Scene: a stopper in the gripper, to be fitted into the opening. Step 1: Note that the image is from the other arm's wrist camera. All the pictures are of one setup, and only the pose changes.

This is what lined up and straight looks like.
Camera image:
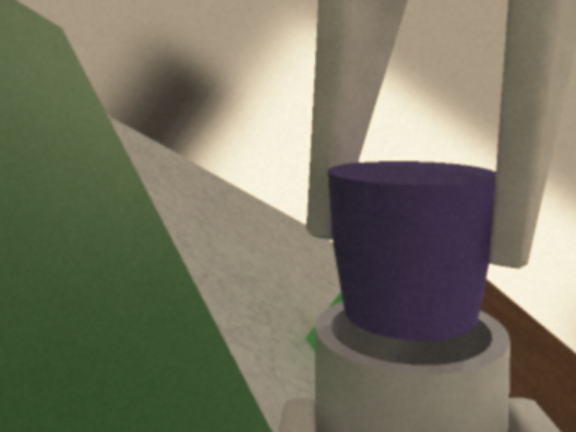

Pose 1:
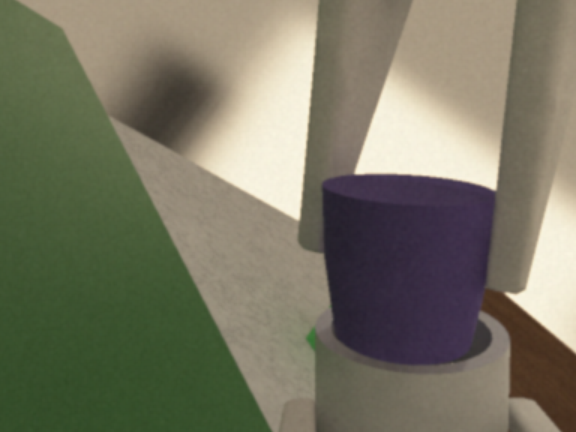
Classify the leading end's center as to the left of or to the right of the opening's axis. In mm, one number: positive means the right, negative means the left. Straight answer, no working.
-1

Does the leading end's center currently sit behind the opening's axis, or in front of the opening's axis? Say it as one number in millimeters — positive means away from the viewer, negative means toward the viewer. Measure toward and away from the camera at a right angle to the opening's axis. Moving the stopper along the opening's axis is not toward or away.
-4
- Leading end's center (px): x=401, y=332
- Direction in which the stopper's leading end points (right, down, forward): [-0.03, 1.00, 0.07]

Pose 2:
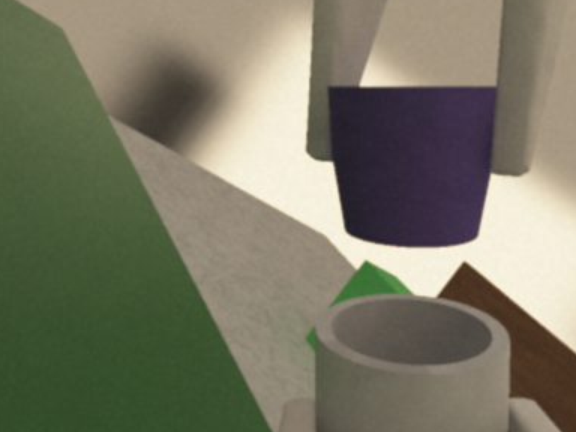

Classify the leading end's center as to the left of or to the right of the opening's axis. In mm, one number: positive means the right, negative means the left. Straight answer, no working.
0

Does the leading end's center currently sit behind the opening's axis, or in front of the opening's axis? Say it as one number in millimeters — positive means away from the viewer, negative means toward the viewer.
0
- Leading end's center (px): x=410, y=230
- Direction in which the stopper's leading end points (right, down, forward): [0.00, 1.00, 0.06]
